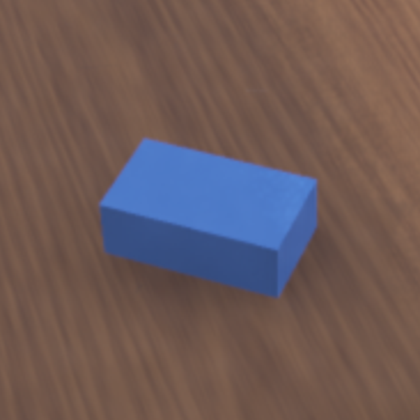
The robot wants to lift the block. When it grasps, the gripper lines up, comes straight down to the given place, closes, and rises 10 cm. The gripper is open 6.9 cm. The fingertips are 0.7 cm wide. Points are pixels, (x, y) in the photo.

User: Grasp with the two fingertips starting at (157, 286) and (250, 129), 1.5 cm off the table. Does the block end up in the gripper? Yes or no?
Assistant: Yes
